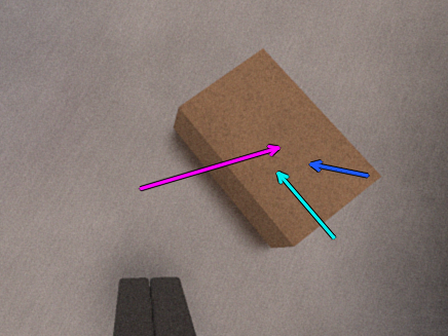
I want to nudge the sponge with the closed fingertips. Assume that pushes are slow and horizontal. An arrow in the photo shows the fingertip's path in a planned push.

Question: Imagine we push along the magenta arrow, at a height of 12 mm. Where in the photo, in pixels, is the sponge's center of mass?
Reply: (267, 149)

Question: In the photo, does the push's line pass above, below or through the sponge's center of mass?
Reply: Through it

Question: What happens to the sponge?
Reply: It slides along with almost no turn.
